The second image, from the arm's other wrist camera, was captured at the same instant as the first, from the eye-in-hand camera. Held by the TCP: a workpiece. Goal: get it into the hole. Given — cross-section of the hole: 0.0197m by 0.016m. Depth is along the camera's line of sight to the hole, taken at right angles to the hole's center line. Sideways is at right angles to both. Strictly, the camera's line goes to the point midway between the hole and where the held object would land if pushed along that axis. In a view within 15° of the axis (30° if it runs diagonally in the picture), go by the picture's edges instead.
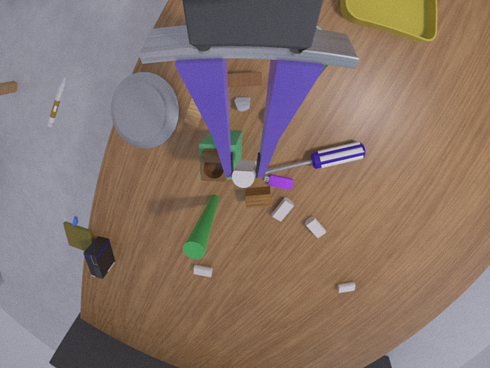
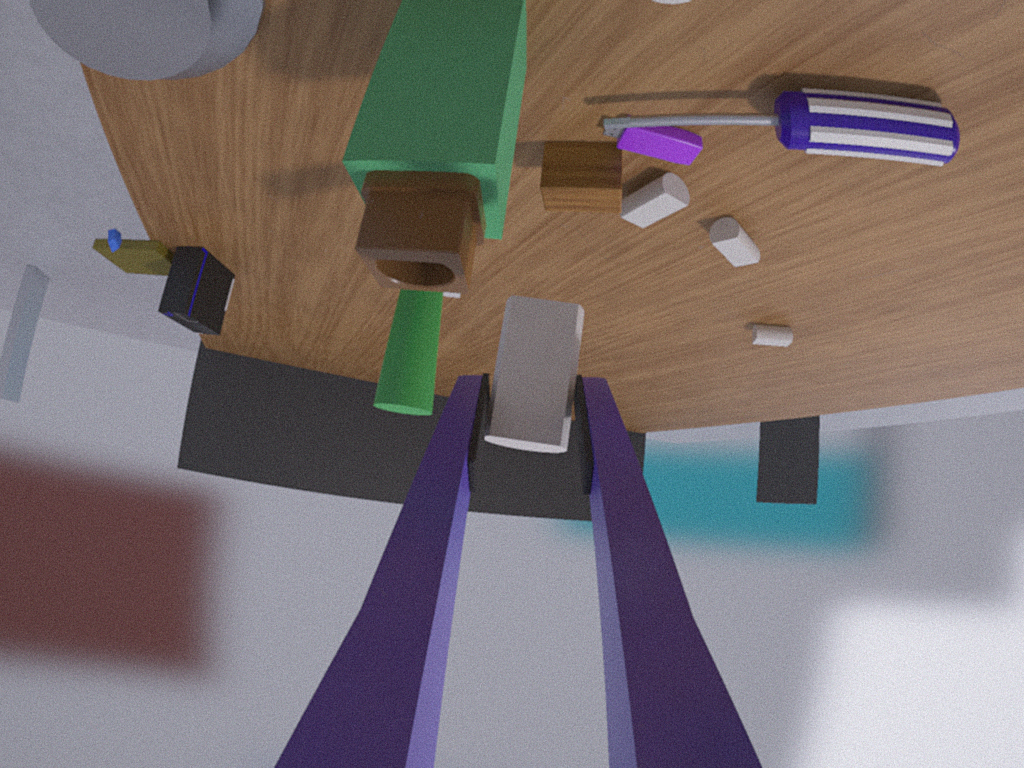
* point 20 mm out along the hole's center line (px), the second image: [400, 349]
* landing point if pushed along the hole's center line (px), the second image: [549, 268]
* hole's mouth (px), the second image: [414, 272]
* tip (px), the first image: [247, 165]
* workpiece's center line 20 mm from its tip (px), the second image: [532, 396]
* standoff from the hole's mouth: 9.8 mm
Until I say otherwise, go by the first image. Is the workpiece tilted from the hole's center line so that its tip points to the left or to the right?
right
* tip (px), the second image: [545, 308]
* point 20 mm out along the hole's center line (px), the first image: [208, 177]
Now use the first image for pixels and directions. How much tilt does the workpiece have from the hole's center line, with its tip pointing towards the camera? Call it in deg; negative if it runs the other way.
-1
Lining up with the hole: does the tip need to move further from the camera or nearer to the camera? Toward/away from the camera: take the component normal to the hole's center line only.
further
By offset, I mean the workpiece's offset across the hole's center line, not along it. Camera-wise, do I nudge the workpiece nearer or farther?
farther
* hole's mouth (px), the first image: [213, 169]
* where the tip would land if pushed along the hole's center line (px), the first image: [248, 162]
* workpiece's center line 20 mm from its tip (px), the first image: [244, 173]
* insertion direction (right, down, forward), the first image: [0.08, -0.41, 0.91]
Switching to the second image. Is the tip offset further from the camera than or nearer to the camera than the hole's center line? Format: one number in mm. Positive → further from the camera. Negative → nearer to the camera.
-13.5
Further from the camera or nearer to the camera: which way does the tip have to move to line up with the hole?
further
